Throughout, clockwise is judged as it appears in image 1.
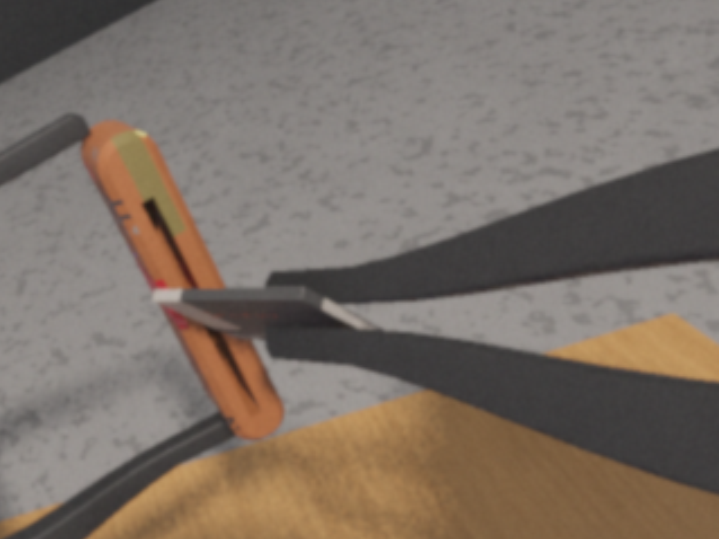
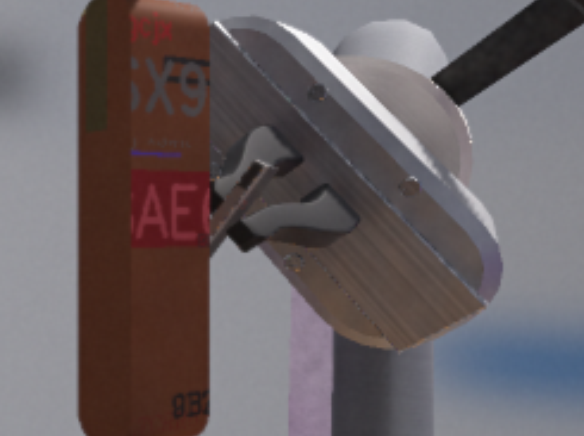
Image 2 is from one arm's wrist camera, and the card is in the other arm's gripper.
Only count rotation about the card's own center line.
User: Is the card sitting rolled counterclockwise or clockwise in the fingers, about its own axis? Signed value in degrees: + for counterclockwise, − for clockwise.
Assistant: -17
